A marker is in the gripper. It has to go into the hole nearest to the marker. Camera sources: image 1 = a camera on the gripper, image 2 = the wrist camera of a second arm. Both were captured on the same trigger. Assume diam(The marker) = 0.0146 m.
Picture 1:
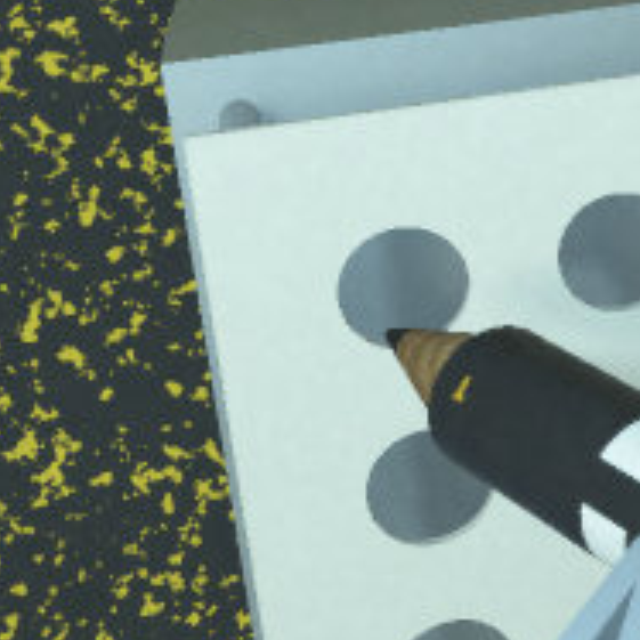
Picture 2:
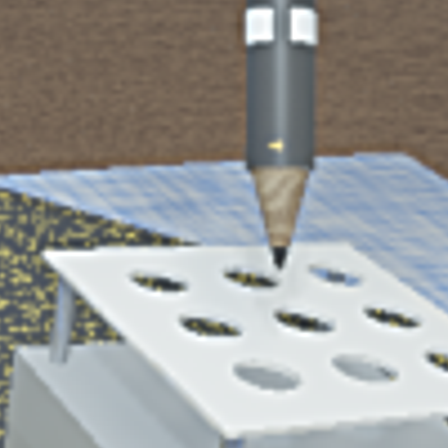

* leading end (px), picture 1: (391, 334)
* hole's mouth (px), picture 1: (404, 288)
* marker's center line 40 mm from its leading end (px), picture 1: (603, 463)
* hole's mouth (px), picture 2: (267, 375)
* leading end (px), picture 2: (279, 270)
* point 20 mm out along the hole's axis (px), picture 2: (284, 290)
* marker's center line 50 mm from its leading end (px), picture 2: (280, 32)
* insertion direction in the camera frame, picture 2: [-0.14, 0.89, 0.44]
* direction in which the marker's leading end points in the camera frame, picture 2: [-0.01, 1.00, 0.06]
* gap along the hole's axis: 26 mm
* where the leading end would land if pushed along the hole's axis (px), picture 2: (256, 382)
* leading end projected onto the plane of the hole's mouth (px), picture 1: (375, 258)
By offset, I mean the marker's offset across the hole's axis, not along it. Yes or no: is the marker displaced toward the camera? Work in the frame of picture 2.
Yes
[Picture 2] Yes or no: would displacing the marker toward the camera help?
No
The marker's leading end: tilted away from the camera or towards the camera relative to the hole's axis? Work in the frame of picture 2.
towards
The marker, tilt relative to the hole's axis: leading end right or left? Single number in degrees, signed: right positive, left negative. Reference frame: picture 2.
+11
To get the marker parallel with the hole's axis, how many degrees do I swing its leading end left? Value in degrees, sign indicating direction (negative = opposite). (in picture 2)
+11
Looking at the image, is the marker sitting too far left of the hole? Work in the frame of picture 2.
Yes
